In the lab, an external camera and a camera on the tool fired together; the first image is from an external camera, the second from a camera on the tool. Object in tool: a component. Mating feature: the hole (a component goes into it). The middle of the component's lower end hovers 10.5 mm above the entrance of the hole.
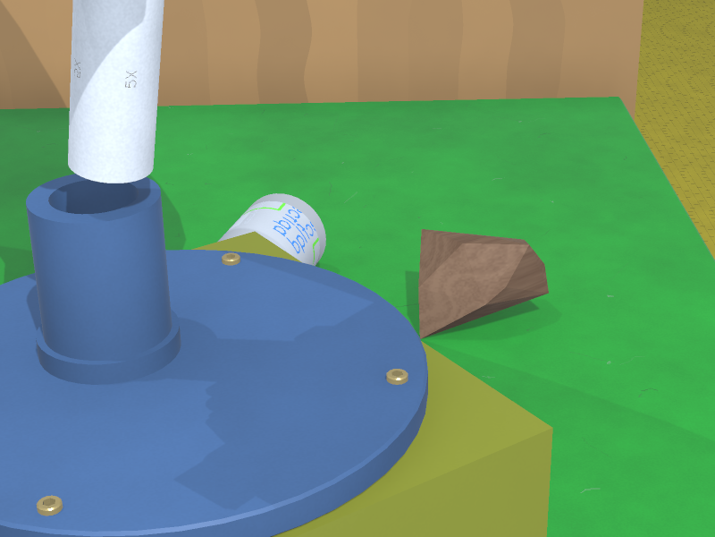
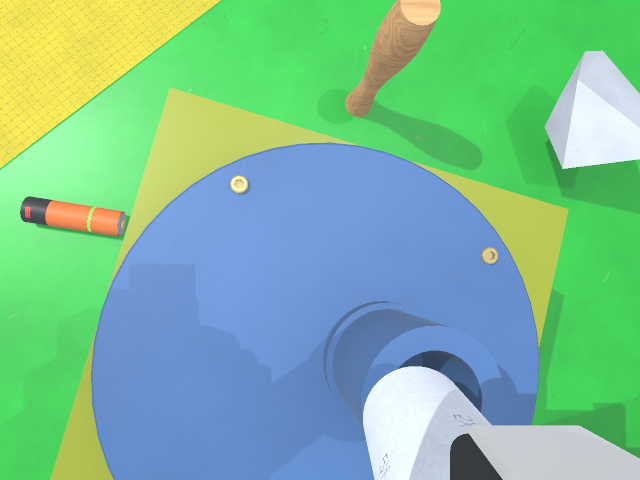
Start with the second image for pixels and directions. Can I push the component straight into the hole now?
Not yet. Tilt the component's rear end 8 degrees to the right and 3 degrees toward the top of the picture, pivoting on its tip. Shift the component 8.4 mm to the right. Then slide it straight in.
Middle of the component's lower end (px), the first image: (110, 165)
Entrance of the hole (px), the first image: (93, 196)
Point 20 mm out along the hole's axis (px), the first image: (85, 122)
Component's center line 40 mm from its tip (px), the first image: (118, 12)
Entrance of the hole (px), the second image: (434, 401)
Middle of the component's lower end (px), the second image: (414, 417)
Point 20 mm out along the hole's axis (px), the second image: (476, 434)
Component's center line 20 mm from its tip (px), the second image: (440, 467)
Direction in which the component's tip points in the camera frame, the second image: [0.00, 0.00, 1.00]
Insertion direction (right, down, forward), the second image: [-0.14, 0.06, 0.99]
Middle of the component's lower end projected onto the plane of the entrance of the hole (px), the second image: (398, 402)
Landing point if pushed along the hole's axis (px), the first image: (114, 204)
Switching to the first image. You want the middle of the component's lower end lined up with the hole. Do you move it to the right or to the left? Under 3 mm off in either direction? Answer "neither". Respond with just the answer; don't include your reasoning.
Left
